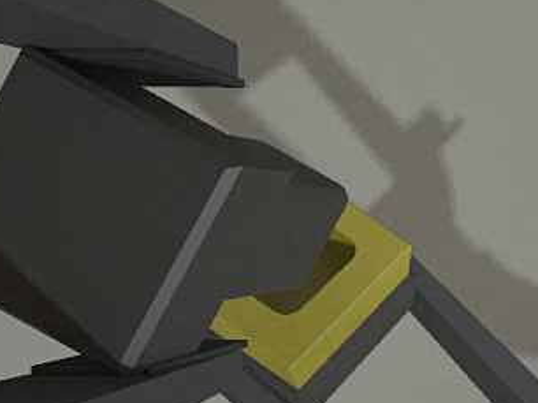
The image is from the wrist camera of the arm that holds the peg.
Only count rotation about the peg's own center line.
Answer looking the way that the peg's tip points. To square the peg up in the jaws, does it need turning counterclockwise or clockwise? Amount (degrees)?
29.0° counterclockwise

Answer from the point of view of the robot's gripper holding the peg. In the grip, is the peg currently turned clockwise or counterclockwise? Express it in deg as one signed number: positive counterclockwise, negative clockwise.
-29.0

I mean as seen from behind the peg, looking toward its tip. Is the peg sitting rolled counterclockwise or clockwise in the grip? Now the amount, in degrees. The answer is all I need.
29.0° clockwise

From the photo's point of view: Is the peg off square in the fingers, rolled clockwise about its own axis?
yes
